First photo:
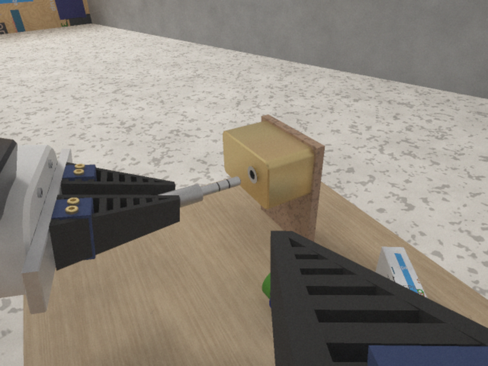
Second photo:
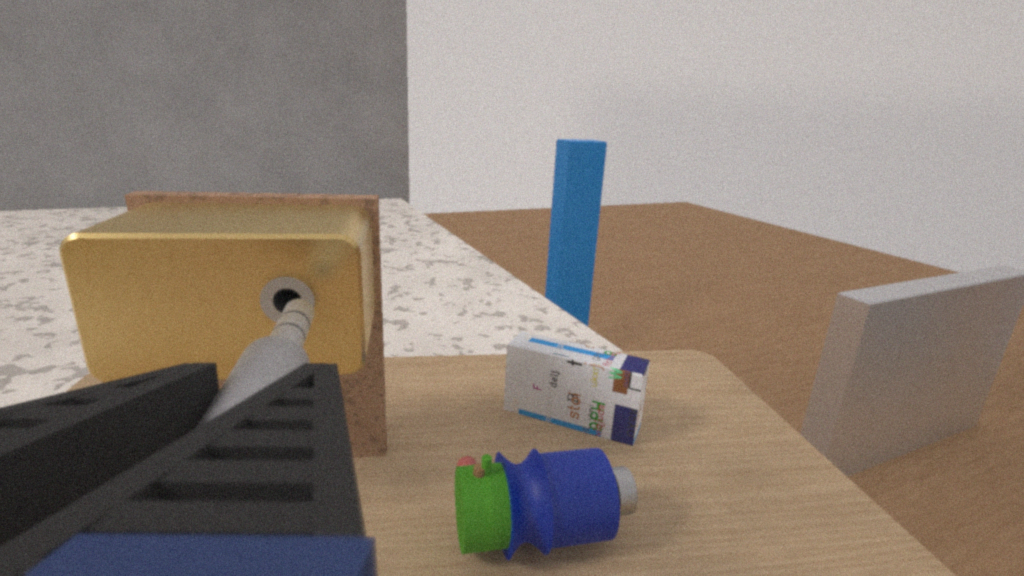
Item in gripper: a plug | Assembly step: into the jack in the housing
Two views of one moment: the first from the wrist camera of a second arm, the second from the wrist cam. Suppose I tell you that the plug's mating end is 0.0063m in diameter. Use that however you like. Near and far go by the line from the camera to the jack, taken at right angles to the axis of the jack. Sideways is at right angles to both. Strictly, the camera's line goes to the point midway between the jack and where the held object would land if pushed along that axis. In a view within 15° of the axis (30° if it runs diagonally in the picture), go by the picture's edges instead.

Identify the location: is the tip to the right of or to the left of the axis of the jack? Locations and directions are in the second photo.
right

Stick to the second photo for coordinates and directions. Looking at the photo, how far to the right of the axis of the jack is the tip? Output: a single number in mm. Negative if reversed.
3.6

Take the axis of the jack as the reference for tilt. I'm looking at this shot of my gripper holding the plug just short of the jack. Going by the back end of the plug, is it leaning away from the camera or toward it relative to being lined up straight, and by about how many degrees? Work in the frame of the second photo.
Toward the camera, 4°

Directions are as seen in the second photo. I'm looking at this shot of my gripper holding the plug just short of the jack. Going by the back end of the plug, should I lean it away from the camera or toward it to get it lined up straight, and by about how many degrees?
Away from the camera, 4°

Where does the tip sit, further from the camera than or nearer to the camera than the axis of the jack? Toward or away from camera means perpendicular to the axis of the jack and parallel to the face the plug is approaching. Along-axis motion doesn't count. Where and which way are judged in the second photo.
nearer

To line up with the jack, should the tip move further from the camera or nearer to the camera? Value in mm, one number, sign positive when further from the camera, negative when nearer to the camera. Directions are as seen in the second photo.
5.3

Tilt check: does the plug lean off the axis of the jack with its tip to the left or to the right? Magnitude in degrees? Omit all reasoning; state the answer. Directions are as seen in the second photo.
left, 1°
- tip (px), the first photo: (239, 180)
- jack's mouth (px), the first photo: (252, 174)
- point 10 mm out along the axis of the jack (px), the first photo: (239, 178)
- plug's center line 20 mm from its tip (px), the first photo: (213, 188)
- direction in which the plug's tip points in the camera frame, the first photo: [0.84, -0.25, 0.49]
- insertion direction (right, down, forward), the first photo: [0.86, -0.28, 0.42]
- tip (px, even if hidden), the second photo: (300, 311)
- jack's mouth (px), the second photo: (287, 301)
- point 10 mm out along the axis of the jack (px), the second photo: (278, 316)
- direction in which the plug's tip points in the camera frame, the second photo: [-0.23, -0.28, 0.93]
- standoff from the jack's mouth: 13.7 mm
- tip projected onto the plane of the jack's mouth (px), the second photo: (310, 290)
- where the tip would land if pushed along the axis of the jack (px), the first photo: (256, 175)
